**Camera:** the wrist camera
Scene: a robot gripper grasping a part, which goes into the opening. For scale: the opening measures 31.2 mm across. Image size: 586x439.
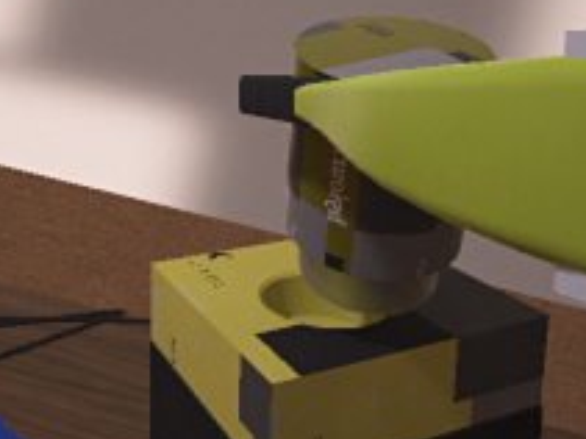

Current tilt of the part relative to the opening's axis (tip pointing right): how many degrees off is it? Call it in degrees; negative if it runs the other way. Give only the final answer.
-2

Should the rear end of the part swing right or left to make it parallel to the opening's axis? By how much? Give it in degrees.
2° left

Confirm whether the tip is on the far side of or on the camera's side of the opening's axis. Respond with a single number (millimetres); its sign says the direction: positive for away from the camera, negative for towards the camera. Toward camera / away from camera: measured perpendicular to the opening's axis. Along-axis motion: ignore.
-12.1

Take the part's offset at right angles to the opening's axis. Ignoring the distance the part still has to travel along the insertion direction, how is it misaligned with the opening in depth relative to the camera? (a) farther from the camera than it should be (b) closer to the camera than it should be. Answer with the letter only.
b

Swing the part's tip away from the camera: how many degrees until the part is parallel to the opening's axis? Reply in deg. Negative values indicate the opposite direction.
-16

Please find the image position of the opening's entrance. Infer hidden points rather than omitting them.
(323, 296)

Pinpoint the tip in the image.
(365, 271)

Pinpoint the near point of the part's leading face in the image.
(364, 314)

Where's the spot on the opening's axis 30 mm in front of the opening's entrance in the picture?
(327, 183)

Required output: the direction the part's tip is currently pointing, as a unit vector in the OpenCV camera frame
[0.04, 0.90, 0.44]

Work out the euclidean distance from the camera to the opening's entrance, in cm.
19.7 cm

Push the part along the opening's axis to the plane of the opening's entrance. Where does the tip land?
(362, 323)
